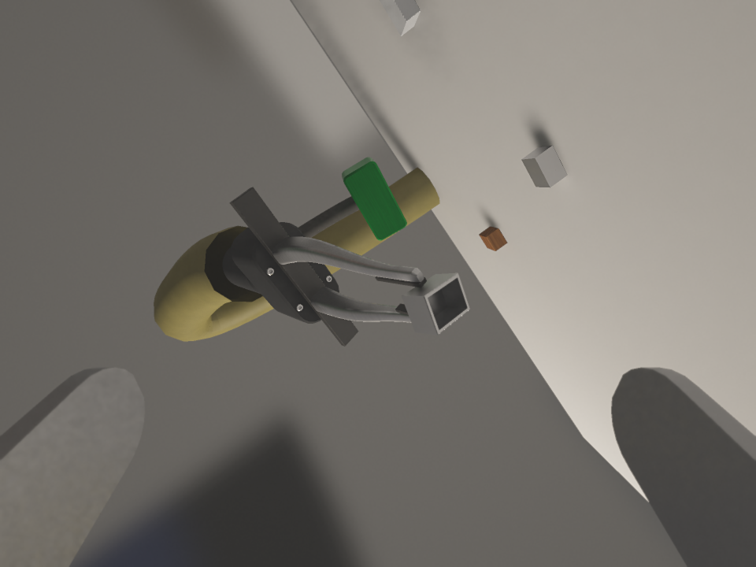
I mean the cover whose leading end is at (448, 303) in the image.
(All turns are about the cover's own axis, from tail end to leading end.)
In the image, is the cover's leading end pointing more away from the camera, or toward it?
Toward
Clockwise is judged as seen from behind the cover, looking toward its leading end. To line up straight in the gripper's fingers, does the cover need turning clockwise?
Yes
